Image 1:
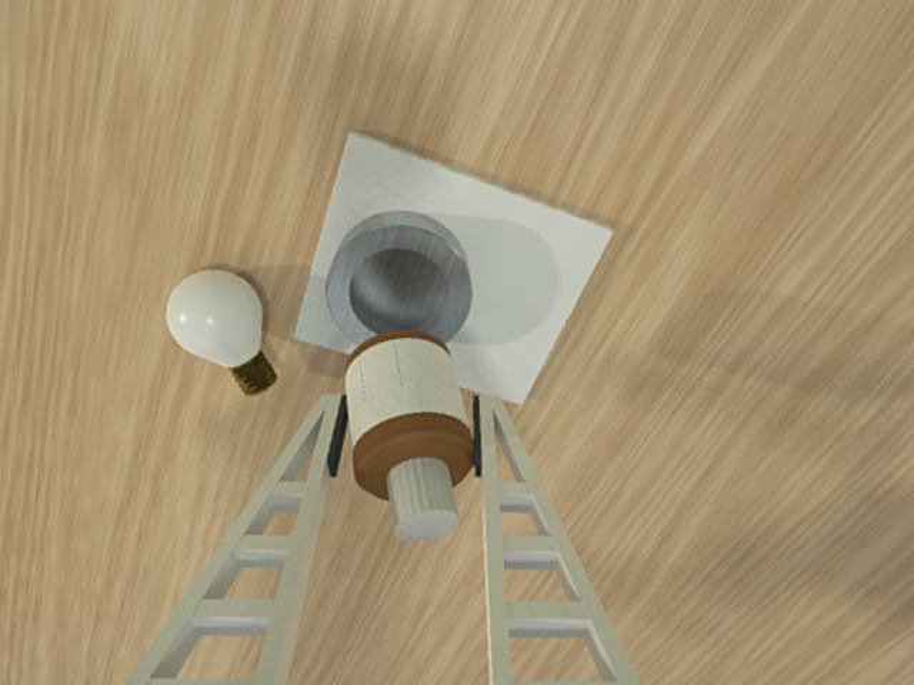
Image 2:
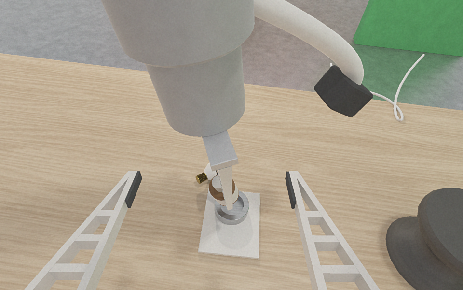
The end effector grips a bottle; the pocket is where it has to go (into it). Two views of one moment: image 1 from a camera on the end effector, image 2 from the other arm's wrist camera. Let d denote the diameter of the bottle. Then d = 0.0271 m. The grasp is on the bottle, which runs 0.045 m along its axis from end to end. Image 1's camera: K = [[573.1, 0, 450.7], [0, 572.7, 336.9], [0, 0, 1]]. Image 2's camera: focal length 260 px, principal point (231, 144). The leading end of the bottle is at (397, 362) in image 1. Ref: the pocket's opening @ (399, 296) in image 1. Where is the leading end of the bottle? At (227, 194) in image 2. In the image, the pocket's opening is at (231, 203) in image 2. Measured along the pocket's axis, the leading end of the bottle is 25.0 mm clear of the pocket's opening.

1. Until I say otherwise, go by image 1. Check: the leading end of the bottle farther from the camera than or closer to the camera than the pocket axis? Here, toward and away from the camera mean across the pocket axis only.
farther
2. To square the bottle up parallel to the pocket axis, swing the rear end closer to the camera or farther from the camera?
closer
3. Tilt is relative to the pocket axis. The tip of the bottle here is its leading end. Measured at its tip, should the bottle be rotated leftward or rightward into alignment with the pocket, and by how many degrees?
Rightward, 11°
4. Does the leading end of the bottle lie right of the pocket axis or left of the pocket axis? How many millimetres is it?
right, 1.3 mm
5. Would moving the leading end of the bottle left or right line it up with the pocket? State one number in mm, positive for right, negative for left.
-1.3
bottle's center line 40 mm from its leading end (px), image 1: (422, 503)
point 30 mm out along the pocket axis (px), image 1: (393, 348)
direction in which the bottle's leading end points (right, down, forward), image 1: [-0.19, -0.71, 0.68]
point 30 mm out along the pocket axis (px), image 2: (233, 190)
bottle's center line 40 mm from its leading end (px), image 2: (219, 183)
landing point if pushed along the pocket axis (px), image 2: (226, 205)
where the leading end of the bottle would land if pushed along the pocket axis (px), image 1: (401, 317)
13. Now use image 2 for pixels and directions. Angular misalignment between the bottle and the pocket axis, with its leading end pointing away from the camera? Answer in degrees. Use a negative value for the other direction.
15
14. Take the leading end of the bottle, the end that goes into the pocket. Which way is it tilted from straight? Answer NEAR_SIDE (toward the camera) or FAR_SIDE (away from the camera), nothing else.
FAR_SIDE
